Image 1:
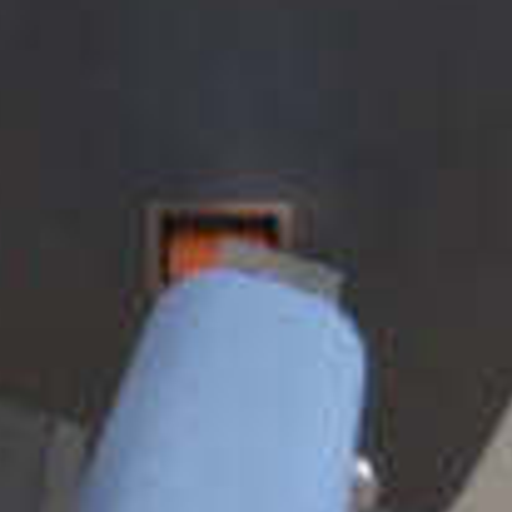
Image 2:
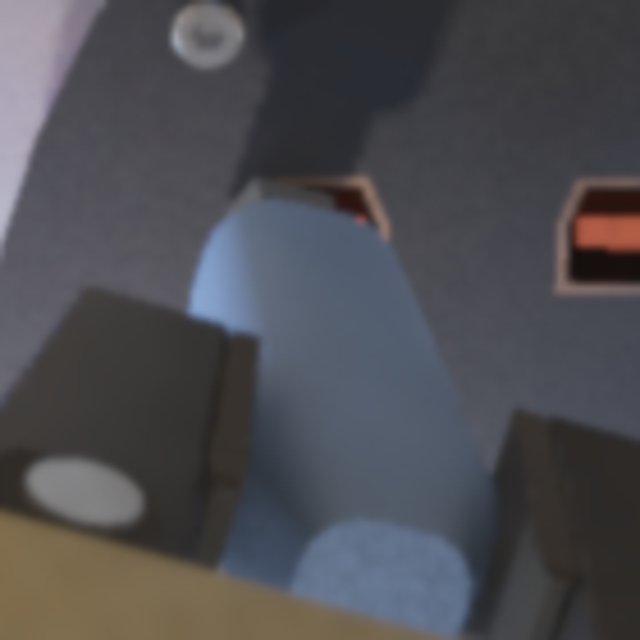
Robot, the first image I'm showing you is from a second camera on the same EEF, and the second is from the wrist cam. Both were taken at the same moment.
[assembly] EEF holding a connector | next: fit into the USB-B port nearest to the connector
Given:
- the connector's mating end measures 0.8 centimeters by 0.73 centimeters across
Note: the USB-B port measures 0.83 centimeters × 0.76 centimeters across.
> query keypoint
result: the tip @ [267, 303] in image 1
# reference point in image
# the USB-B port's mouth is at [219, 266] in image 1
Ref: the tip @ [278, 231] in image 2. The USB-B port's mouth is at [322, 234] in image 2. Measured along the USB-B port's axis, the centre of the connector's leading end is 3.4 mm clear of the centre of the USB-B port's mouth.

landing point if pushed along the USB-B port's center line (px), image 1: [265, 286]
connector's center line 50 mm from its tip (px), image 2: [371, 574]
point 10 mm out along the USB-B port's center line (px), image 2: [320, 283]
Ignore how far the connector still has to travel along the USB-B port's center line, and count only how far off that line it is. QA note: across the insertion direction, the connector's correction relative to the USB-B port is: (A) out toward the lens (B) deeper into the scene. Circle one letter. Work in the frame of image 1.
A
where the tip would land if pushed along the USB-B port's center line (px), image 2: [280, 216]
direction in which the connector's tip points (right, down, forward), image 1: [0.15, -0.18, 0.97]
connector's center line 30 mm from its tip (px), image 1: [215, 497]
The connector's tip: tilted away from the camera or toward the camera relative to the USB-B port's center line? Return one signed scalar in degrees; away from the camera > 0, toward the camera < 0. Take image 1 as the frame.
0
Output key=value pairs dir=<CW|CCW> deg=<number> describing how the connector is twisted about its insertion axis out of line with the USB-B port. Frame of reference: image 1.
dir=CW deg=16
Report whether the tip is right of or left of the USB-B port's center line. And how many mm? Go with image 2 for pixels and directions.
left, 3 mm
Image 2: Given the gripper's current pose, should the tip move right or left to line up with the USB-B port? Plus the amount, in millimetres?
right, 3 mm
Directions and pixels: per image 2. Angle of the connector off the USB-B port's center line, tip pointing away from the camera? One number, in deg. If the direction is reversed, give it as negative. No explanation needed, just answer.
1
